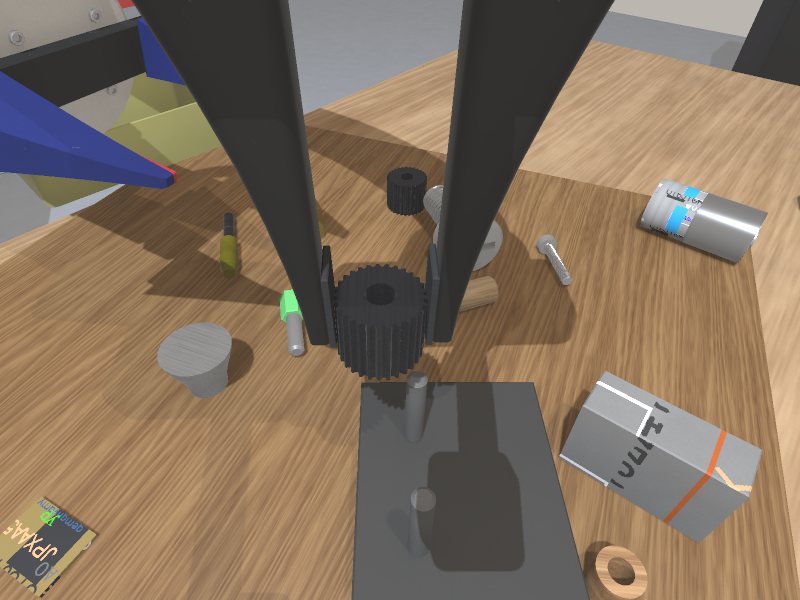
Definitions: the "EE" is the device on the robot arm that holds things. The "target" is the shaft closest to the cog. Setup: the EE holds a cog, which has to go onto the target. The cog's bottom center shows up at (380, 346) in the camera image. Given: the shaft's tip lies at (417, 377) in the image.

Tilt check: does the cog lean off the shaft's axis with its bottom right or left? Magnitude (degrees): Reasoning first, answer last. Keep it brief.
Bottom at (380, 346)
20 mm back along its center line: (380, 300)
If it were straight, that would be at (379, 300)
The difference has a component of 0.9 px right
At about 3.44 px/mm, that's 0.9 / 3.44 = 0.3 mm
Its upper end leans asin(0.3 / 20) = 1° that way, so its bottom points left
Answer: 1° left

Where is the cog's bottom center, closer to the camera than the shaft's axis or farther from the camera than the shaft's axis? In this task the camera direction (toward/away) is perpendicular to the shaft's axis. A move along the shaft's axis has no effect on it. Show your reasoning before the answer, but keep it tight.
Bottom at (380, 346), shaft at (417, 377)
Gap along the axis ≈ 20.2 mm
Pushed straight on, it lands at (381, 384)
Its miss has a component of 8.3 px closer to the camera
Scale that way ≈ 2.31 px/mm
Offset = 8.3 / 2.31 = 3.6 mm
Answer: closer

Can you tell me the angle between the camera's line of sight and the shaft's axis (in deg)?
38

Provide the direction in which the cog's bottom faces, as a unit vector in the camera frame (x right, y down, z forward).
[-0.02, 0.72, 0.70]
